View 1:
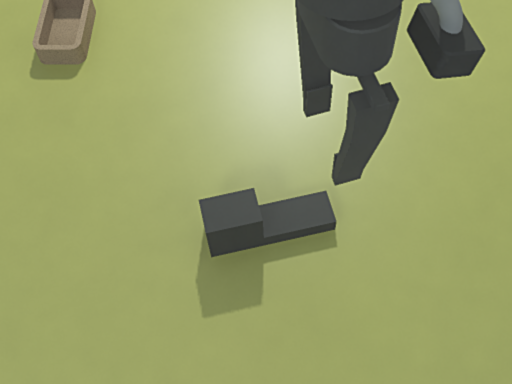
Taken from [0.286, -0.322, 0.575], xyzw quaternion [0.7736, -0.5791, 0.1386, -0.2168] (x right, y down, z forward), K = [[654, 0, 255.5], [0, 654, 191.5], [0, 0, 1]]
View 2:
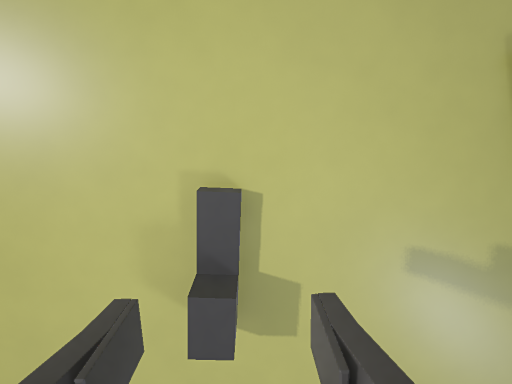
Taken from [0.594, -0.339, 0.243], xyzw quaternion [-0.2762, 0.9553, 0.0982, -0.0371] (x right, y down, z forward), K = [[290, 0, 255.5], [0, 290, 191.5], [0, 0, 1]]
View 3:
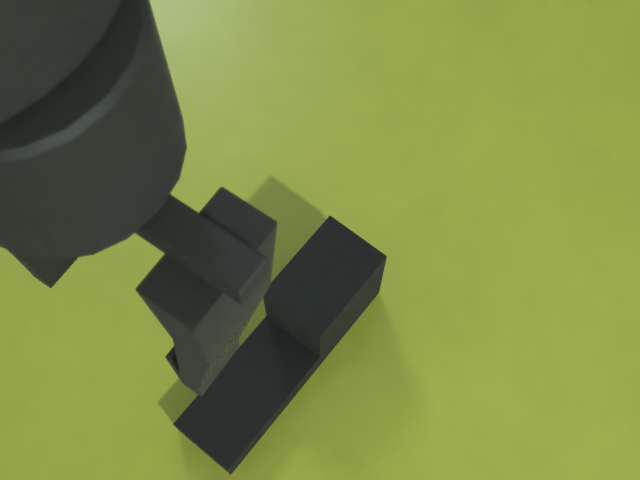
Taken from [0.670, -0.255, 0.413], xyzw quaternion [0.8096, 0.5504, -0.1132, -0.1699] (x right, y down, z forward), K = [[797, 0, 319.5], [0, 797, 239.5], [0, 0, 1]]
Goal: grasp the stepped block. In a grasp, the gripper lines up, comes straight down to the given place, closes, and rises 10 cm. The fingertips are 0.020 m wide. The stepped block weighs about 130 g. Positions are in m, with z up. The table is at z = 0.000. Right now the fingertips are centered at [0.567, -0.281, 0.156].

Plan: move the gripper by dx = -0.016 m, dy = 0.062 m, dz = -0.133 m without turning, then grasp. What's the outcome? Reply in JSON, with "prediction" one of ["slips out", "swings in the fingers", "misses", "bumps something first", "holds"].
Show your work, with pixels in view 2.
Open fingertips: [183, 285] and [252, 283]
Their height above the table: 0.024 m
Way in: clear.
The fingers overlap it by 0.029 m from their tips.
Width at the pads: 0.035 m
Once gripped, the pads press on it head-on.
Weight: about 130 g
Center of mass: [216, 284], 0.003 m horizontally from the middle of where it's gripped
The pads can hold that.
Answer: {"prediction": "holds"}
